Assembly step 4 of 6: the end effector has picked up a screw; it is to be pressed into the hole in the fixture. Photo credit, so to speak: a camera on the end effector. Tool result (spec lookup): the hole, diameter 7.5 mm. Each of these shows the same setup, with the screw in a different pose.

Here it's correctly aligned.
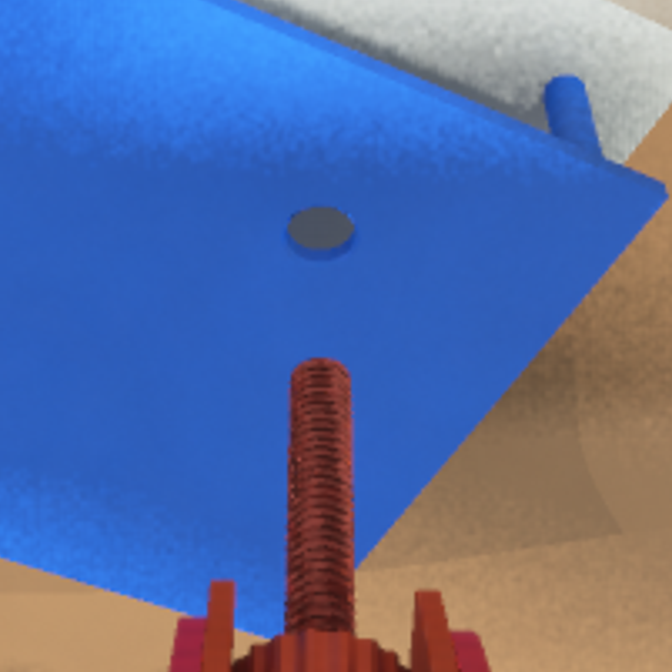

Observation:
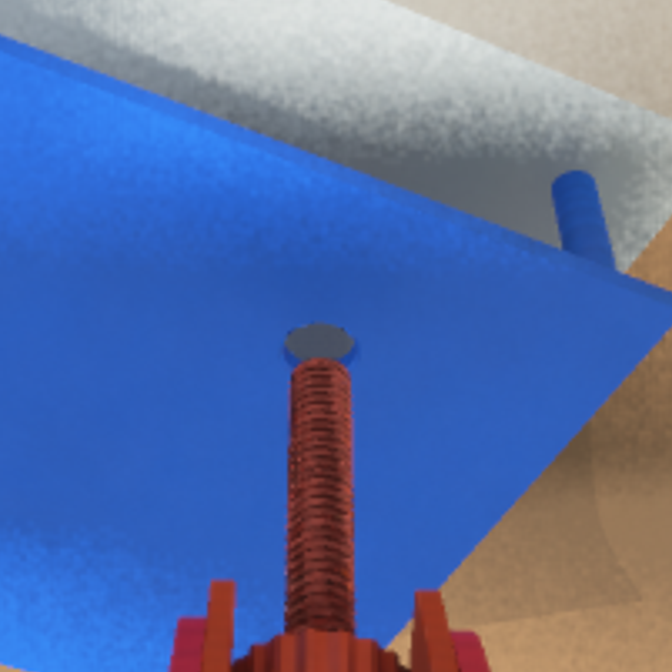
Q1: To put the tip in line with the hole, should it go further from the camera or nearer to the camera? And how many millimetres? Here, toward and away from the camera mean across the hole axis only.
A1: Further, 4 mm
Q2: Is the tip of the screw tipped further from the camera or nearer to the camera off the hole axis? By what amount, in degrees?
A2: 0 deg
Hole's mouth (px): (319, 353)
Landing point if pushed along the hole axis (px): (320, 321)
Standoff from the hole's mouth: 8 mm

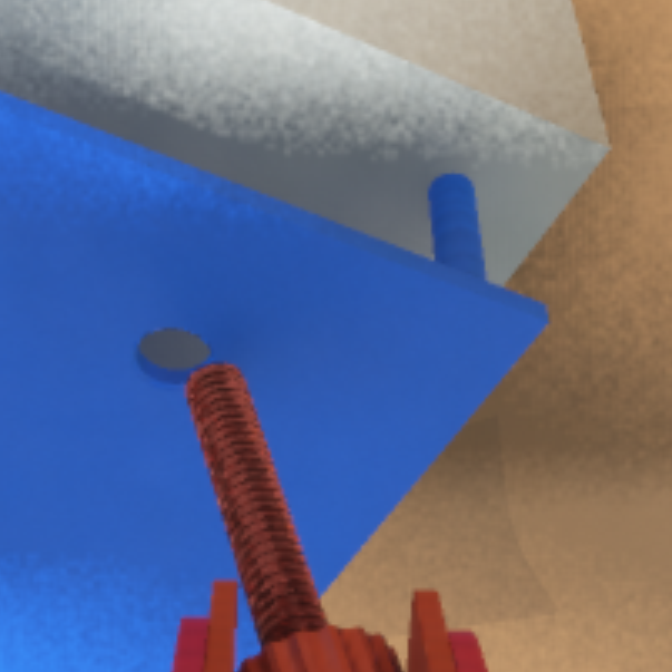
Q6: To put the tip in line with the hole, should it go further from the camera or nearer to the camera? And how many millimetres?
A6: Further, 1 mm
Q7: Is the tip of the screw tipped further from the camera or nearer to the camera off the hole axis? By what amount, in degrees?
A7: Further, 1 deg
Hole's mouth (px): (173, 360)
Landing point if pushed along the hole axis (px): (216, 355)
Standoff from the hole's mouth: 4 mm

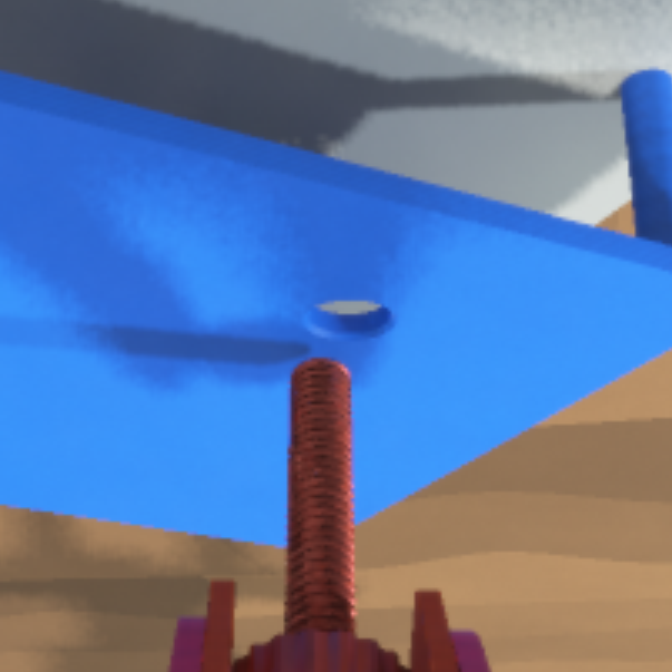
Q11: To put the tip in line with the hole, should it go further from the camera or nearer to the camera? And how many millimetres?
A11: Nearer, 7 mm
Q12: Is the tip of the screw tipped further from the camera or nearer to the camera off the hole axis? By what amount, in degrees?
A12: Further, 23 deg
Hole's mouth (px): (349, 321)
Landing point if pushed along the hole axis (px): (320, 353)
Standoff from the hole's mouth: 3 mm

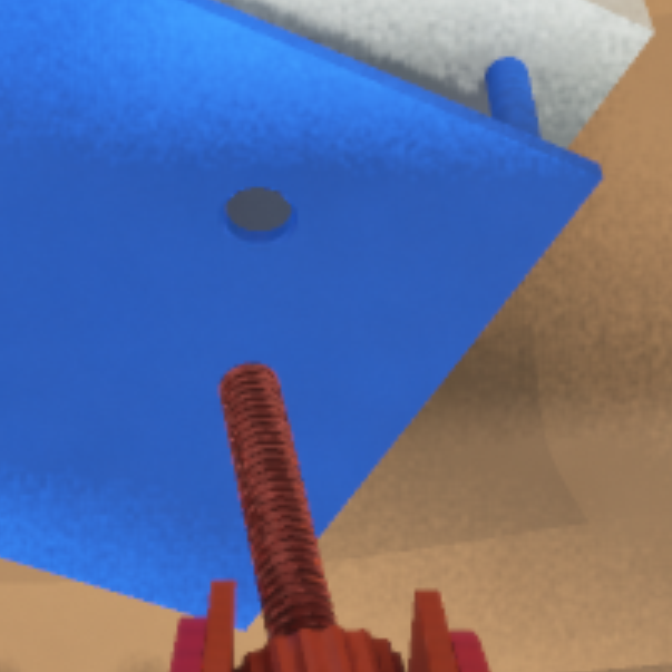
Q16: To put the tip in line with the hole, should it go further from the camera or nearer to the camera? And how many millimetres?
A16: Nearer, 2 mm
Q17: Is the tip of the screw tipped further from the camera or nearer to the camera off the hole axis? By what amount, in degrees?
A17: Further, 1 deg
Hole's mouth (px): (257, 218)
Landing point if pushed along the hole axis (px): (256, 233)
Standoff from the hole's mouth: 23 mm

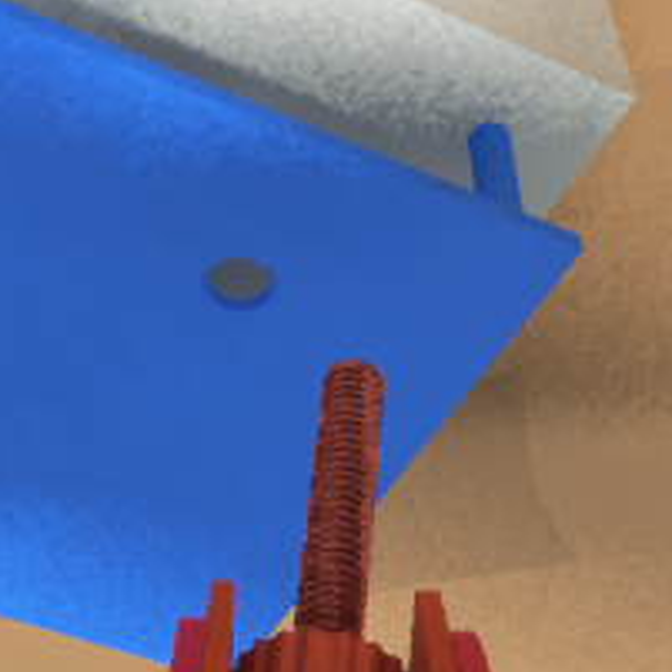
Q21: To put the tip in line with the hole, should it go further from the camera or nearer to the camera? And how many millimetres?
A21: Further, 4 mm
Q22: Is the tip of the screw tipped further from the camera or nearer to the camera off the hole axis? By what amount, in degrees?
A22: 0 deg
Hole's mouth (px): (238, 288)
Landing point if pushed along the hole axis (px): (351, 263)
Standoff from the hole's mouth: 18 mm
